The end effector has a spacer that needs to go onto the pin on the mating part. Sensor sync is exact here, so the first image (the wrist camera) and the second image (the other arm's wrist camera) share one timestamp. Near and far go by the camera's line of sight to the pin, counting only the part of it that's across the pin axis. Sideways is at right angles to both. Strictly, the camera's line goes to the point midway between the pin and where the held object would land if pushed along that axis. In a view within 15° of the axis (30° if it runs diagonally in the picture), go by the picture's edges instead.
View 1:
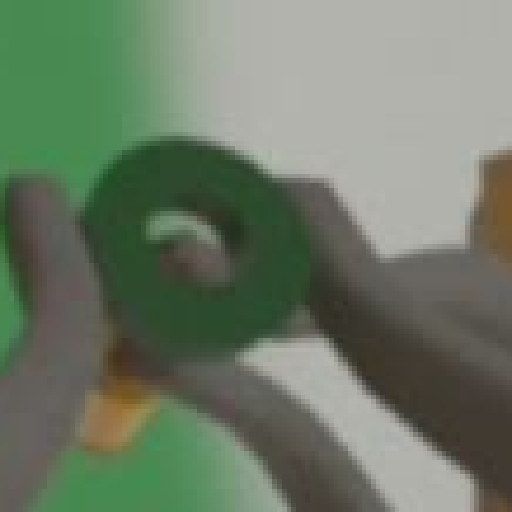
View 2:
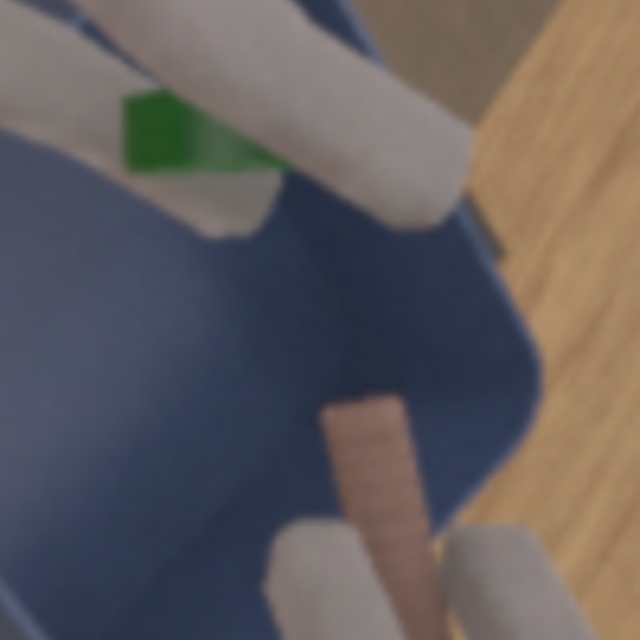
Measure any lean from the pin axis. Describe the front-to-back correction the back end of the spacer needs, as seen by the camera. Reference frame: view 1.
Leaning toward the camera
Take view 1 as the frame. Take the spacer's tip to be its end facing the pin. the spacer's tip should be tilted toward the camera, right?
no
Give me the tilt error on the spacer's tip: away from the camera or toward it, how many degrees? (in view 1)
Toward the camera, 9°
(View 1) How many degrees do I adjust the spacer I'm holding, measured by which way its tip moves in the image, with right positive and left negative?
7°
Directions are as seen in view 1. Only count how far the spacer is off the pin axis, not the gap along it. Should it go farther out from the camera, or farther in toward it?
Farther out from the camera, 4 mm.
